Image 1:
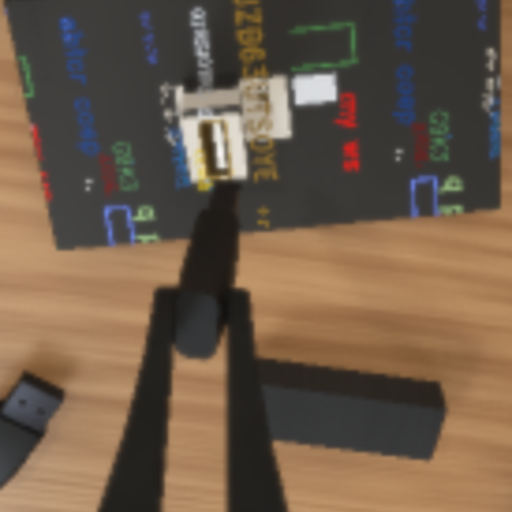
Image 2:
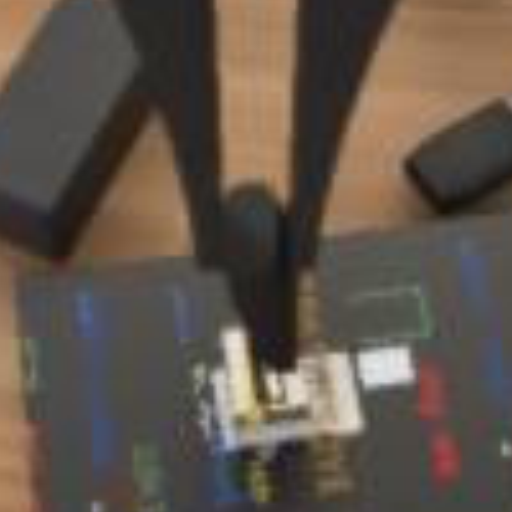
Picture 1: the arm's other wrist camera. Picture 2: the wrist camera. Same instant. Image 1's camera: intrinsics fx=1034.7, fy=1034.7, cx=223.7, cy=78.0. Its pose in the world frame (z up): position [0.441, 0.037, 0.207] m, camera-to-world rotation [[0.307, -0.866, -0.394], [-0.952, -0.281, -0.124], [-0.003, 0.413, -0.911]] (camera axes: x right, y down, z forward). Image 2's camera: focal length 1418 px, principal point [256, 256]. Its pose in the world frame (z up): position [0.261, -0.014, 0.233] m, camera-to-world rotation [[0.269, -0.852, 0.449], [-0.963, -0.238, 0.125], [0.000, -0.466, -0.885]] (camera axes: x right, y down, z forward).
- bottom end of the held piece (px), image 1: [227, 206]
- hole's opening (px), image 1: [215, 149]
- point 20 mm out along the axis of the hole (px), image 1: [214, 201]
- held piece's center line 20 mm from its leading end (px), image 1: [210, 270]
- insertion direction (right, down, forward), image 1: [0.00, -0.41, 0.91]
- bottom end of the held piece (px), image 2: [283, 336]
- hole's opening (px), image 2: [265, 369]
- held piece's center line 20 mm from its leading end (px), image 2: [265, 277]
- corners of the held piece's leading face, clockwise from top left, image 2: [267, 299], [297, 298], [299, 373], [268, 374]
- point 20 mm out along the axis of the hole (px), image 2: [266, 315]
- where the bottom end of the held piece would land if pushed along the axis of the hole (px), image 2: [281, 382]
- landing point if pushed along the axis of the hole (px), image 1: [227, 160]

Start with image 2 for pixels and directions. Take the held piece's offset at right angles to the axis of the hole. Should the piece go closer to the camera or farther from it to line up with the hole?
Farther

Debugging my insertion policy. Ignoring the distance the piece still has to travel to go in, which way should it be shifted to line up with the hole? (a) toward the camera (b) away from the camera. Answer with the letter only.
b

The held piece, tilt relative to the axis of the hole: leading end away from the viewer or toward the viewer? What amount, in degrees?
1° away

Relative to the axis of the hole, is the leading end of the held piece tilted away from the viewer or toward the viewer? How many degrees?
1° away

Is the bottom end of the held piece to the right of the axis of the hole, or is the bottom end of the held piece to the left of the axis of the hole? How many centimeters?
0.26 cm right

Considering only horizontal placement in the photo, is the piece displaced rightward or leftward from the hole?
It's displaced rightward.

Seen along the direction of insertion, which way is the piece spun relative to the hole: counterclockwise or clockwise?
It's spun clockwise.

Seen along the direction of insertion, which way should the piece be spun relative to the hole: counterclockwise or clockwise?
It should be spun counterclockwise.

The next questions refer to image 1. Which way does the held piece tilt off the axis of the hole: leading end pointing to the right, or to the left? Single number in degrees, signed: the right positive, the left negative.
8
